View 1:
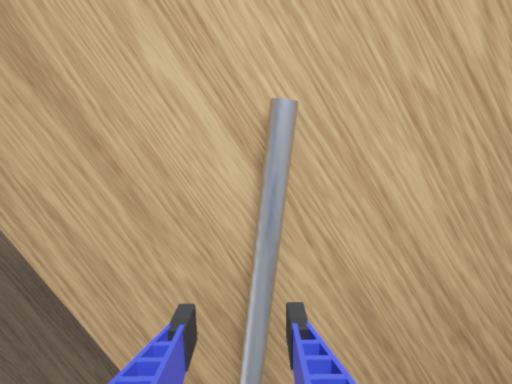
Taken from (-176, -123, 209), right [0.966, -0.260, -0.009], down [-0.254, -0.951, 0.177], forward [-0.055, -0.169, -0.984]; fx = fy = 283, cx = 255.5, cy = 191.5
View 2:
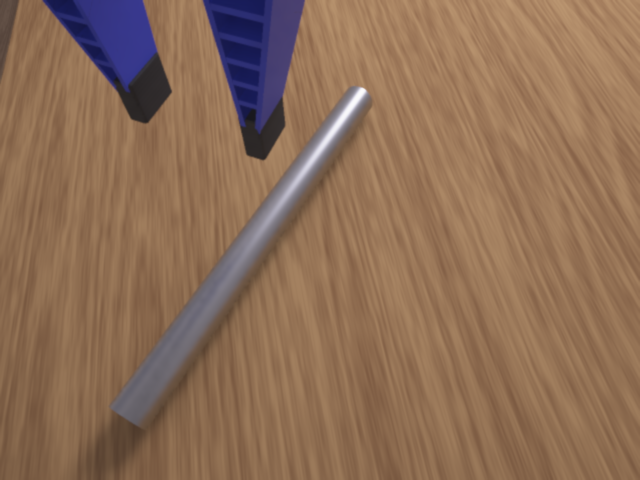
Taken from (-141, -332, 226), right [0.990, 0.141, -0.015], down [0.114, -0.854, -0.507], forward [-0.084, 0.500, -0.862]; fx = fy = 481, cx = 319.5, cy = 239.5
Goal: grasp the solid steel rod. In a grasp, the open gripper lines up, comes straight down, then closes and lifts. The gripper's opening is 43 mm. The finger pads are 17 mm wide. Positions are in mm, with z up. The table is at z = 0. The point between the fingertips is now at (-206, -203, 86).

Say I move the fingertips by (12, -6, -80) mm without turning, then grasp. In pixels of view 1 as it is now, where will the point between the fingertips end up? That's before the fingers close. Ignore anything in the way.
(265, 259)

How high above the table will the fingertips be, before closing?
6 mm

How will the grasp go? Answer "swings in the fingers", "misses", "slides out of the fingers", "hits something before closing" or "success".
success

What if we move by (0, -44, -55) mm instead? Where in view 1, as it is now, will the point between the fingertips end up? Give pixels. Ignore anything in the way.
(262, 326)

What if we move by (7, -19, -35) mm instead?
(263, 309)
